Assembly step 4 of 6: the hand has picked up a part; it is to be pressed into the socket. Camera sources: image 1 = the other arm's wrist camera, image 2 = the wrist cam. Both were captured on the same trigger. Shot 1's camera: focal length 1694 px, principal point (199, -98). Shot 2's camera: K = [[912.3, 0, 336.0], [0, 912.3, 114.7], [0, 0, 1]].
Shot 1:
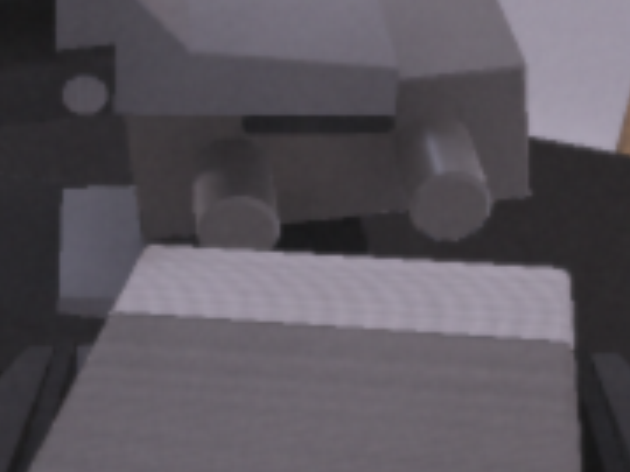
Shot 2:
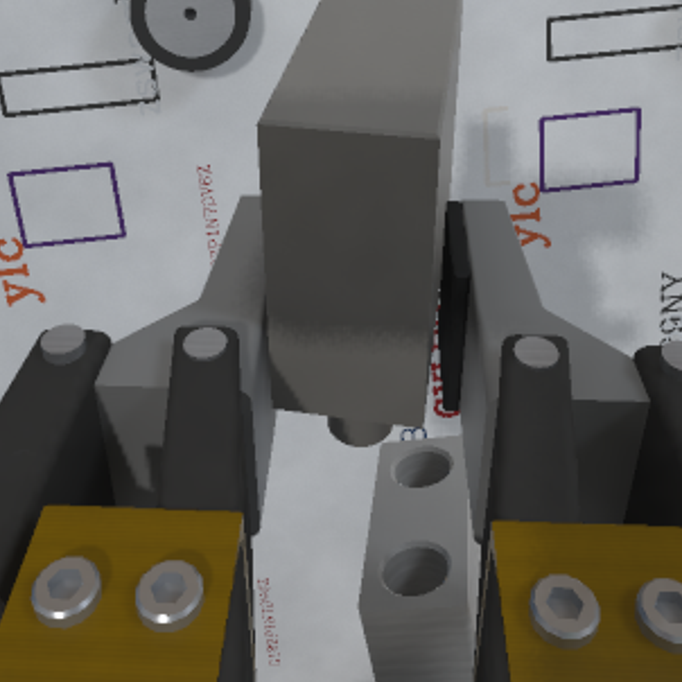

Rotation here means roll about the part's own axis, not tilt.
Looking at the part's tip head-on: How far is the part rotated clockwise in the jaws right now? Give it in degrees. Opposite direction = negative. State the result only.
-7
